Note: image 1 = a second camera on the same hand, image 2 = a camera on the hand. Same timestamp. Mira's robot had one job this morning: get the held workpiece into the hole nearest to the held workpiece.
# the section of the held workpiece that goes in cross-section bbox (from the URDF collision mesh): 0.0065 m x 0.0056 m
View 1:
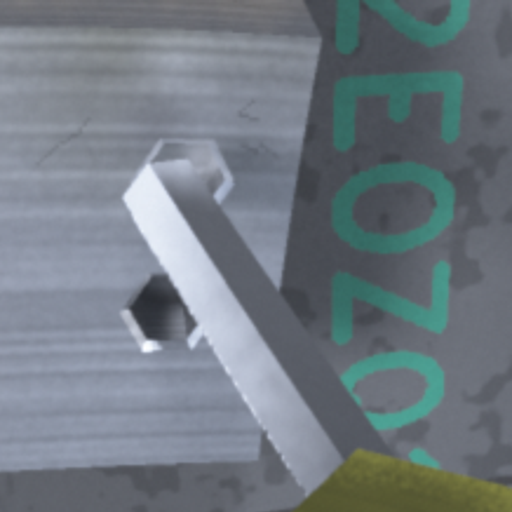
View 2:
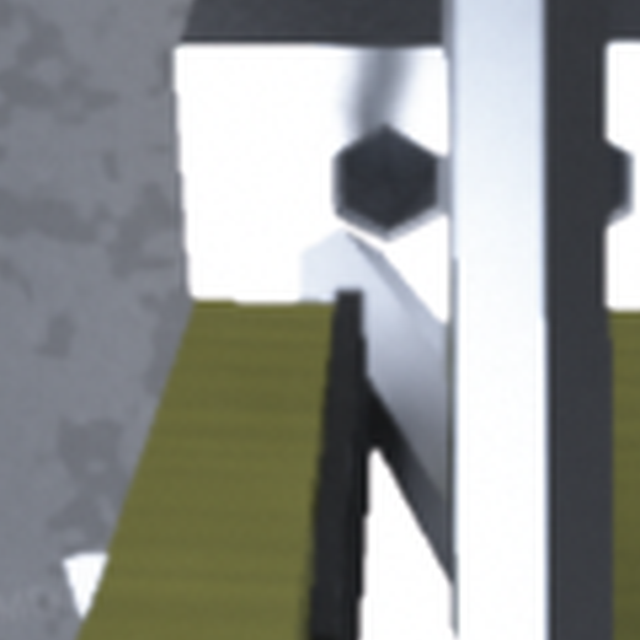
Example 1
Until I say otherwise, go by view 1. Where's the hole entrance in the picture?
(182, 182)
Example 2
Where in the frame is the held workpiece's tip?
(160, 189)
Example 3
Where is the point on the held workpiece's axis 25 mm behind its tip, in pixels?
(296, 398)
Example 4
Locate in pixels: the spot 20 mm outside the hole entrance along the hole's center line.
(198, 293)
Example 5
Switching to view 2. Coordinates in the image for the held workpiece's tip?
(339, 274)
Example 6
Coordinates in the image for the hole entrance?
(387, 185)
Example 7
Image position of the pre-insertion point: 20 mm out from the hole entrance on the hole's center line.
(367, 333)
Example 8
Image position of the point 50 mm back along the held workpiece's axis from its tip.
(442, 428)
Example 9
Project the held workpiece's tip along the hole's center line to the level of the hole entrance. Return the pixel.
(348, 219)
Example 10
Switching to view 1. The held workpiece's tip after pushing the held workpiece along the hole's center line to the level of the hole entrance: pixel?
(156, 152)
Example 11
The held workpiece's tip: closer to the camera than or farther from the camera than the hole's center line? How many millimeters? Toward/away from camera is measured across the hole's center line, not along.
closer, 3.1 mm
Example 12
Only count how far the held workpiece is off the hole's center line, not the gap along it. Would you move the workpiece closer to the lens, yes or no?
No
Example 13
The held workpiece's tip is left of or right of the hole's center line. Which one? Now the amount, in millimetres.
left, 1.8 mm
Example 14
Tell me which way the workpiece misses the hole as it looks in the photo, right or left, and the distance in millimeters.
Left, 1.8 millimeters
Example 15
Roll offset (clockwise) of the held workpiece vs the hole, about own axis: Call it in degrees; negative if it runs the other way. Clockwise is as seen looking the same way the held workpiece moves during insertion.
+2
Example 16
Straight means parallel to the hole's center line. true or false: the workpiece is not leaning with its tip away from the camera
true
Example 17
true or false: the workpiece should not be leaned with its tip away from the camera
false
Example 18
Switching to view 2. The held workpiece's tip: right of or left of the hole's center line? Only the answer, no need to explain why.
left
